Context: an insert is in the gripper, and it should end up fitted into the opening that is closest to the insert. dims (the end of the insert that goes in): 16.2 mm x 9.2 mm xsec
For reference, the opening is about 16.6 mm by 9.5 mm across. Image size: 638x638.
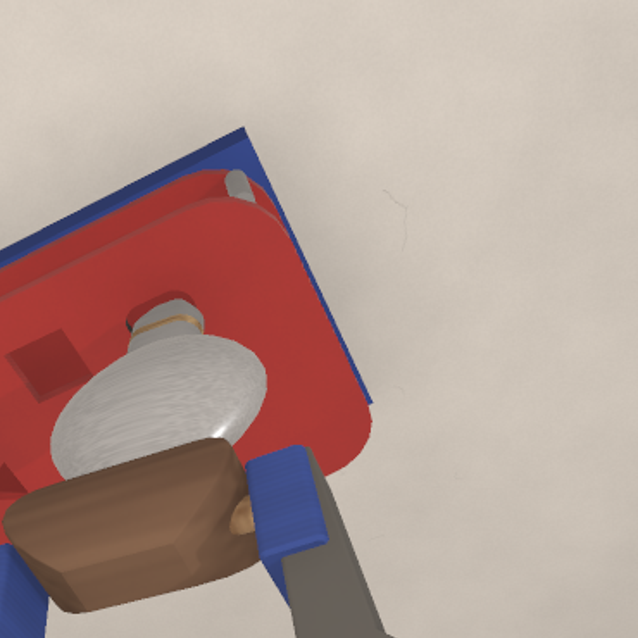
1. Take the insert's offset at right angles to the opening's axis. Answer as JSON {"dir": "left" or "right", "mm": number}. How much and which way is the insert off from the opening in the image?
{"dir": "right", "mm": 2}
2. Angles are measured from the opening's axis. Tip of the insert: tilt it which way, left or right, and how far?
7° to the left
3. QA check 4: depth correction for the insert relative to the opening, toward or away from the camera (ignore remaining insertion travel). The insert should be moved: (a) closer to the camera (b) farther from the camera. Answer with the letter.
b
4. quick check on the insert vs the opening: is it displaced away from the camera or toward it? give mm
toward the camera, 1 mm
